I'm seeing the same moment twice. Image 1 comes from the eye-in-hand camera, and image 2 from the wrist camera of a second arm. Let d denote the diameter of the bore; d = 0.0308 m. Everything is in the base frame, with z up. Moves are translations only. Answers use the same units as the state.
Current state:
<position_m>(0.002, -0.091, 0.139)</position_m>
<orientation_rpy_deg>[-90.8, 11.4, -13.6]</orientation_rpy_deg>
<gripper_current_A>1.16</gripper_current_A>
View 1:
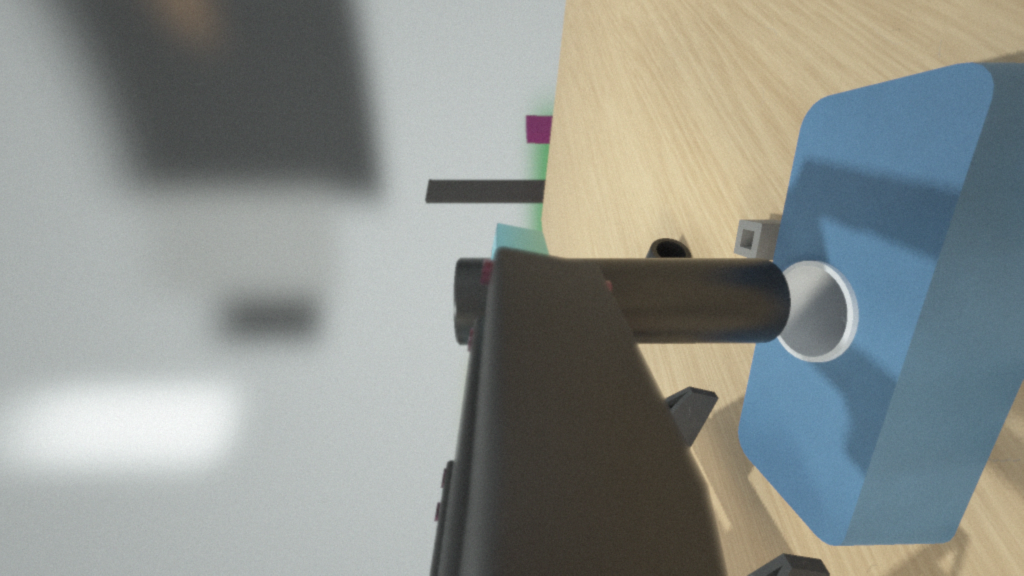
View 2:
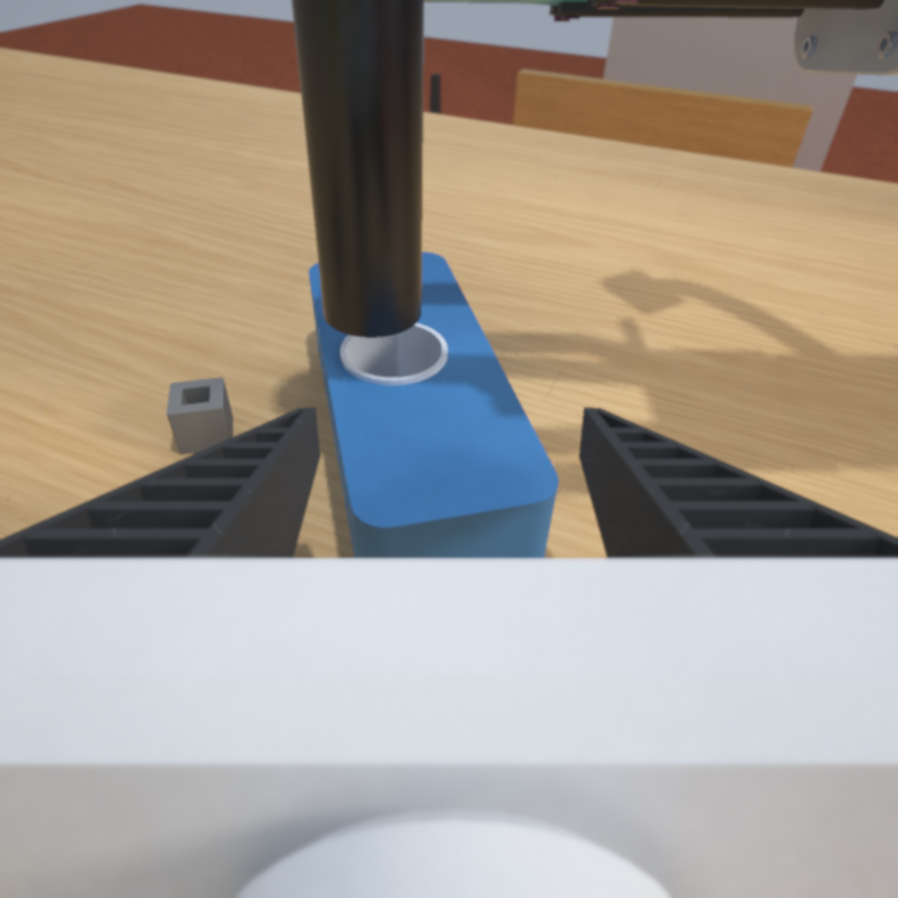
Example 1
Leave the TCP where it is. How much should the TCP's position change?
(0.000, 0.000, 0.000)

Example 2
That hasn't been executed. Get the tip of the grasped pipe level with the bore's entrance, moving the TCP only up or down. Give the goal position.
(0.002, -0.091, 0.126)
